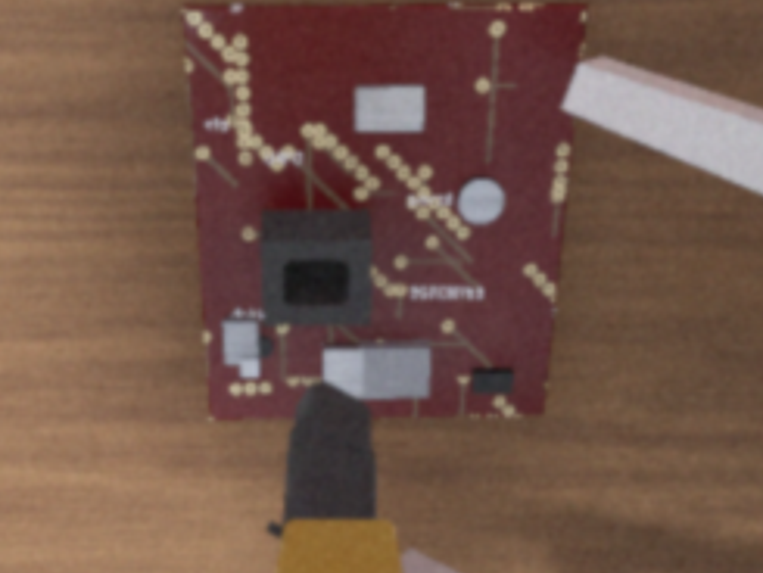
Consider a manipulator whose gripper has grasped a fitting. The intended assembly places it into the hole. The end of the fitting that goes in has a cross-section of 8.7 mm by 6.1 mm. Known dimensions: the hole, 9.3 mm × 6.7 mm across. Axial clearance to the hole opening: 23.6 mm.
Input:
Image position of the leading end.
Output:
(333, 405)

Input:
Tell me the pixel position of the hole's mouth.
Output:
(316, 284)

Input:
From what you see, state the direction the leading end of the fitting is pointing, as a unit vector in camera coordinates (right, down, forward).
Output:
[0.01, -0.63, 0.78]

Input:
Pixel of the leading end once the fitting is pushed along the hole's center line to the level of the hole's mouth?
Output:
(330, 320)

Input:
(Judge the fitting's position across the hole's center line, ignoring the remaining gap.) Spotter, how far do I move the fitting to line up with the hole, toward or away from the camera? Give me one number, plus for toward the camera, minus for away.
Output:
+5.4 mm

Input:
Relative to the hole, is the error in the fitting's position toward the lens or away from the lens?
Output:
Away from the lens

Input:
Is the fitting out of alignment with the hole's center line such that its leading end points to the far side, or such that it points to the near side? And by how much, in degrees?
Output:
Near side, 1°

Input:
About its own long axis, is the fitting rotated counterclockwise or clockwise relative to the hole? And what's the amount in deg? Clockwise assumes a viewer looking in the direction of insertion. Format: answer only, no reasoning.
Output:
Clockwise, 31°

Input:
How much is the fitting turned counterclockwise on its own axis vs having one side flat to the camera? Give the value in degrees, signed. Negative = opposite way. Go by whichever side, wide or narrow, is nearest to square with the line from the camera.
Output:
-30

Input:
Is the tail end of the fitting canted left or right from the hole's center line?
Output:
Left

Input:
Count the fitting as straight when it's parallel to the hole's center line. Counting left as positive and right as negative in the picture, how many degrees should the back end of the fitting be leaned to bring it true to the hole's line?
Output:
-2°
